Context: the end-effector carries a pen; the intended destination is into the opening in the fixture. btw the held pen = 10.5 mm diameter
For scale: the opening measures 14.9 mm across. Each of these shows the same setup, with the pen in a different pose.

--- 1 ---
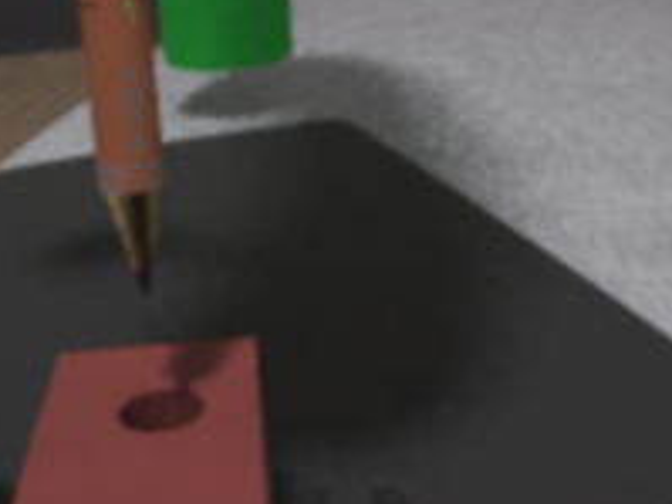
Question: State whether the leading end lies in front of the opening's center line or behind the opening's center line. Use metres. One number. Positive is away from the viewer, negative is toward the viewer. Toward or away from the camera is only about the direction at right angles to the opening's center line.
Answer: -0.0022
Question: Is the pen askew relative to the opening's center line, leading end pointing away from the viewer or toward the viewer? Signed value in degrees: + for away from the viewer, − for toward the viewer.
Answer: -7
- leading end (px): (146, 293)

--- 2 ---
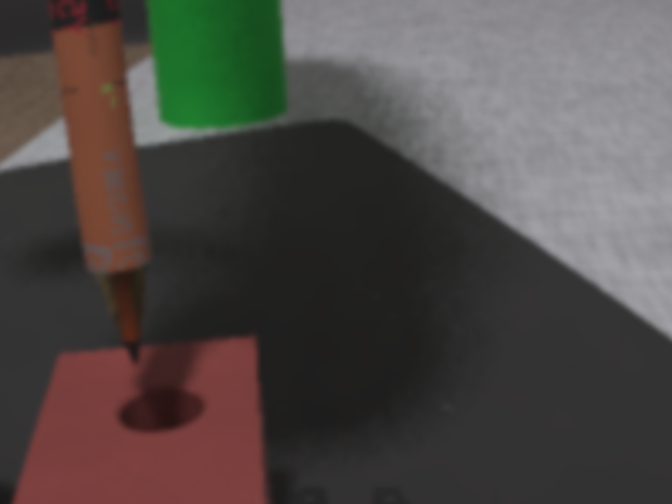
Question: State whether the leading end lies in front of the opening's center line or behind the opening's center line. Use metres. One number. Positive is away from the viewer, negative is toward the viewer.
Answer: -0.0011
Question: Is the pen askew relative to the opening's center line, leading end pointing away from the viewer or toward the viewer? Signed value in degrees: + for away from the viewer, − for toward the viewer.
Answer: -8
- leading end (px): (135, 362)

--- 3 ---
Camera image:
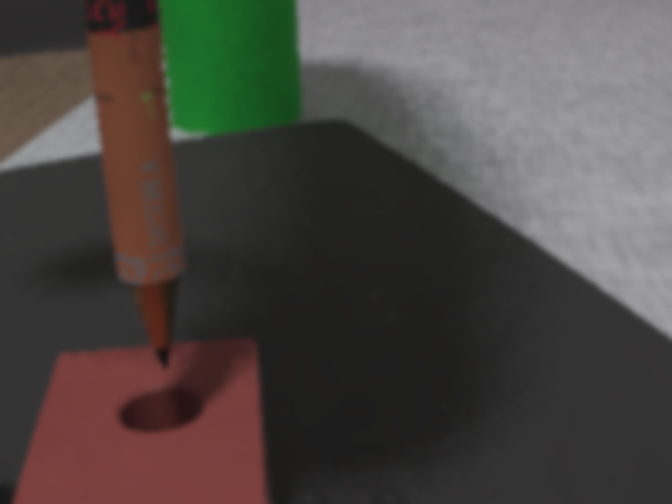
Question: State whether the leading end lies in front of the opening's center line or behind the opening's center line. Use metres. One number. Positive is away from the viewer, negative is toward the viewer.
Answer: -0.0042
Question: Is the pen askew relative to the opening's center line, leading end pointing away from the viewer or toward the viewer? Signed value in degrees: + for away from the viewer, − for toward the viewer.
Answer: 0
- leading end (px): (165, 366)

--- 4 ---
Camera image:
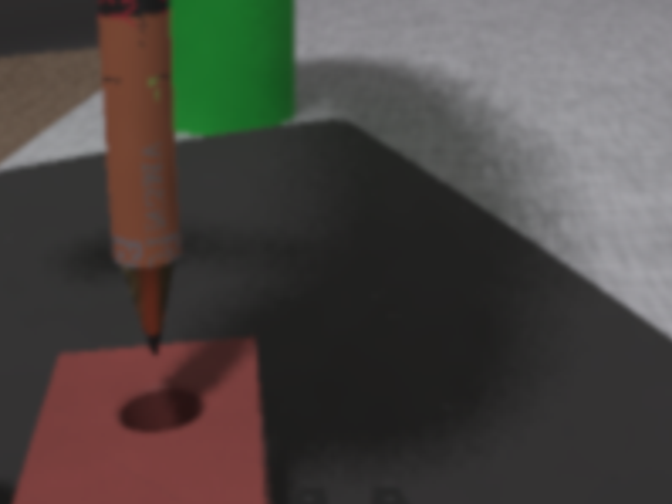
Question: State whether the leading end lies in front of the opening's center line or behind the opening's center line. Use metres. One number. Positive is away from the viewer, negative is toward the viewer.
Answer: -0.0024
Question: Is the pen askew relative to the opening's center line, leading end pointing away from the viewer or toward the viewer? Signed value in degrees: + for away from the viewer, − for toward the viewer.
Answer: -2
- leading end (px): (155, 354)
